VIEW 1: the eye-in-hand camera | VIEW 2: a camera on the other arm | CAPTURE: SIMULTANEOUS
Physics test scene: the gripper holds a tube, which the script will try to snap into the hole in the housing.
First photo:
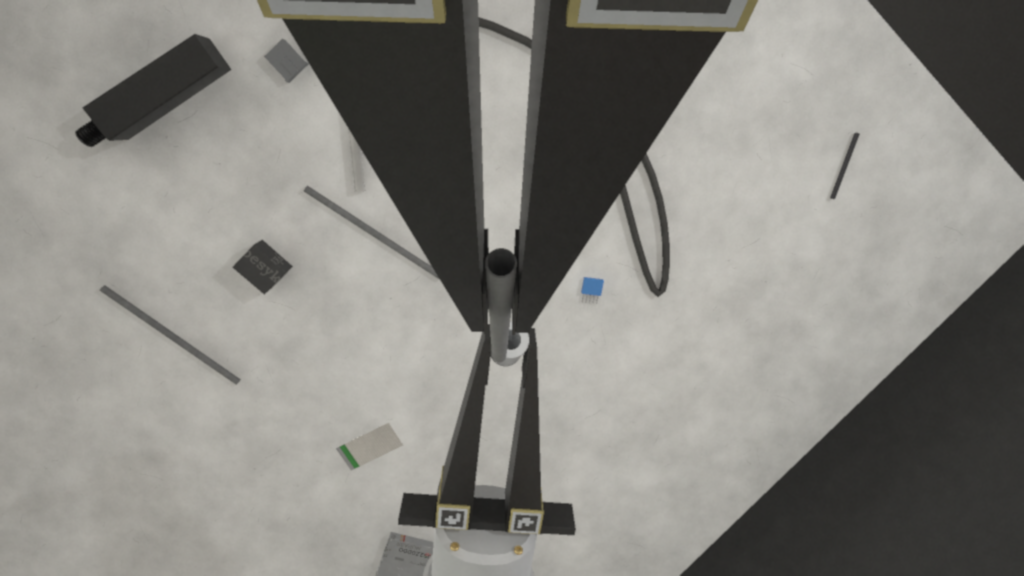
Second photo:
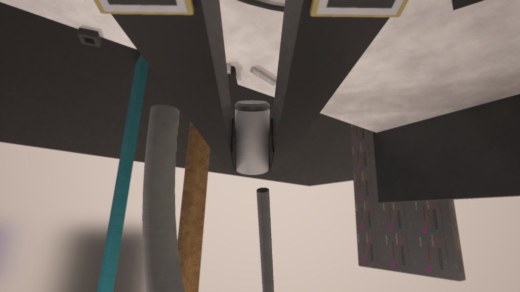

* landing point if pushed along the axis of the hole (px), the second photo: (262, 175)
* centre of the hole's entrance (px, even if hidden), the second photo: (252, 169)

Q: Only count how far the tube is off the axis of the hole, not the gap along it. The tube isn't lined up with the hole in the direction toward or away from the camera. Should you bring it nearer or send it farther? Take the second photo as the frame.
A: Farther

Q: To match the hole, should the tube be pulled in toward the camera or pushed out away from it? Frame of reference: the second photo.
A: Pushed out
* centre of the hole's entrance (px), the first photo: (510, 339)
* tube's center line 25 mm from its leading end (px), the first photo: (499, 347)
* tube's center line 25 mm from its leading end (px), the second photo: (265, 234)
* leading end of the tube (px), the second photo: (262, 190)
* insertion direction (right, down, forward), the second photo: [0.01, -0.96, -0.27]
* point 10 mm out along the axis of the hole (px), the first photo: (512, 335)

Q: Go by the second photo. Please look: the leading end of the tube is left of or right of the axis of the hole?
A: right

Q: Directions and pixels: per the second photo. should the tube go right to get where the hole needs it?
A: no
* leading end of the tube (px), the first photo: (499, 355)
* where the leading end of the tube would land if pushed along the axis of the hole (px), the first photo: (498, 357)

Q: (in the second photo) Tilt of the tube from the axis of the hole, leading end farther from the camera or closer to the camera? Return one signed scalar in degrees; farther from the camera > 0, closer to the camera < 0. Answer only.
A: 0

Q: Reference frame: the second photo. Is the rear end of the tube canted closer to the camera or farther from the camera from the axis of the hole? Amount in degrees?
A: 0°
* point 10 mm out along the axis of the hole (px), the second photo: (252, 186)
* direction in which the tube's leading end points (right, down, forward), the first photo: [-0.02, 0.25, 0.97]

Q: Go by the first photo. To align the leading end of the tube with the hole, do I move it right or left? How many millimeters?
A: 5.7 mm right

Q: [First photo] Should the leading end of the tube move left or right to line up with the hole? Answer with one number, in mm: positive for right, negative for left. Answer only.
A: +5.7
